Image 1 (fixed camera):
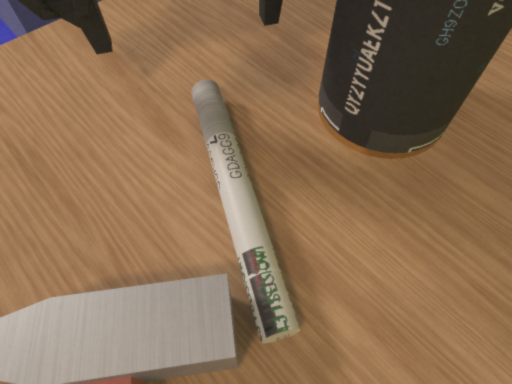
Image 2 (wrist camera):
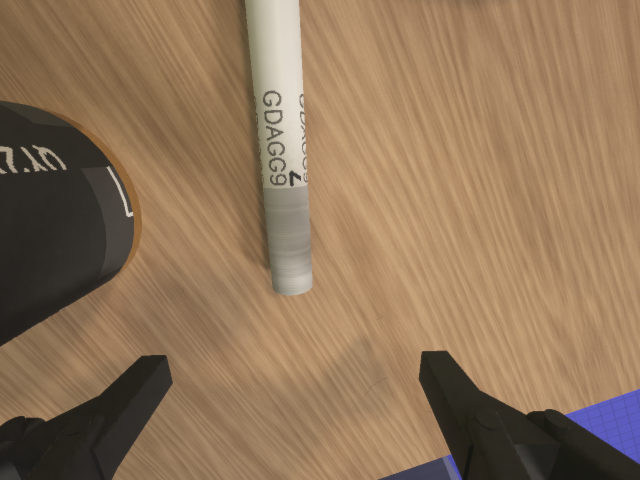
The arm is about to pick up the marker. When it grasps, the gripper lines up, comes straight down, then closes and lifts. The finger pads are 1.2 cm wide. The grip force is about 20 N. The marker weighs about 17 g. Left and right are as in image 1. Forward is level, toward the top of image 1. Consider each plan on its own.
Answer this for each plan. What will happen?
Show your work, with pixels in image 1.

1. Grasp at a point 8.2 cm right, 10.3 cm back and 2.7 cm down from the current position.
Open fingertips: (274, 253) and (440, 208)
Their height above the table: 1.1 cm
Way in: a finger hits the marker at (253, 241).
Answer: A finger hits the marker on the way in.

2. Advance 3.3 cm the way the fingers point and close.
Open fingertips: (130, 93) and (260, 68)
Their height above the table: 0.4 cm
Way in: clear.
Between the pads: nothing. They close 0.8 cm to the side of it.
Answer: The fingers miss it, and close on air.
